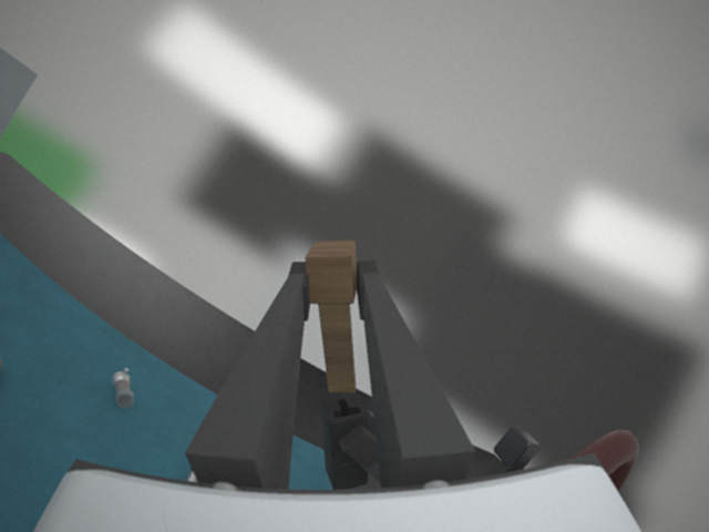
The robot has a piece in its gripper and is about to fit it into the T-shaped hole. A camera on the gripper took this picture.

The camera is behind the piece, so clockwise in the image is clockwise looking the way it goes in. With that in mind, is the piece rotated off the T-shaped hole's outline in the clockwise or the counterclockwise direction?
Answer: It's rotated off in the clockwise direction.

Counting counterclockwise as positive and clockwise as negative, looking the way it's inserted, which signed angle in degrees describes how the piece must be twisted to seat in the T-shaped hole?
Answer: 24°

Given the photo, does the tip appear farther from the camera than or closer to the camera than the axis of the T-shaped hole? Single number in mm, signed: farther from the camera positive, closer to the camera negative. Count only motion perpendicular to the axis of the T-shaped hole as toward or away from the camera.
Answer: -3

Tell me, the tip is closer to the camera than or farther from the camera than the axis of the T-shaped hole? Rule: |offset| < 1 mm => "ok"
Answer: closer

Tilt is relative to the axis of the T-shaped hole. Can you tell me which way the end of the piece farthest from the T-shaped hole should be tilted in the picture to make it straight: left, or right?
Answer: Right

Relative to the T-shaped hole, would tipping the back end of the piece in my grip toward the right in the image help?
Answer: Yes
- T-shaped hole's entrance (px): x=344, y=406
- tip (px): x=343, y=384
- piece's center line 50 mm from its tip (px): x=335, y=298
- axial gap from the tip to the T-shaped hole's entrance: 18 mm
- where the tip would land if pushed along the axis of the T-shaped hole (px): x=344, y=410
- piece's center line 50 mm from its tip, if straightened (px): x=341, y=297
